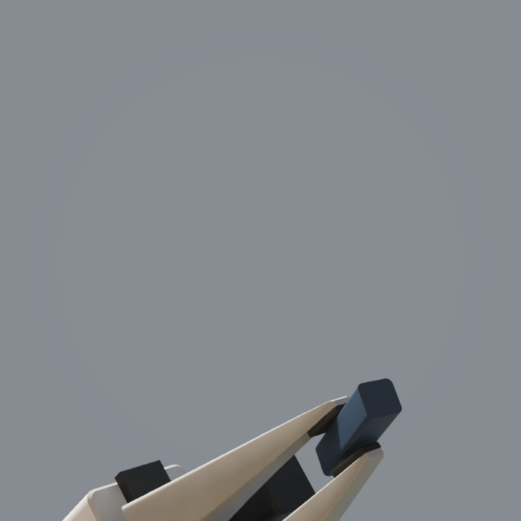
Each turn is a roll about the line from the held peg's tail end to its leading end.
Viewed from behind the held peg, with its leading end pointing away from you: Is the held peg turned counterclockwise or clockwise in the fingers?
Counterclockwise
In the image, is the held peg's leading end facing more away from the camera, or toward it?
Toward
